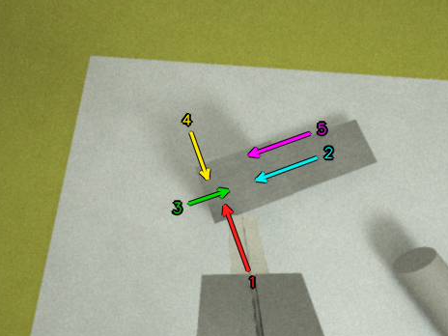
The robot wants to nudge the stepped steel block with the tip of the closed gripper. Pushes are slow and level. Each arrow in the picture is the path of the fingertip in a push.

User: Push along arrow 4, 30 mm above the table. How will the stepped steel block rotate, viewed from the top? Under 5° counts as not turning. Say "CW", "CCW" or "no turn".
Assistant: CCW
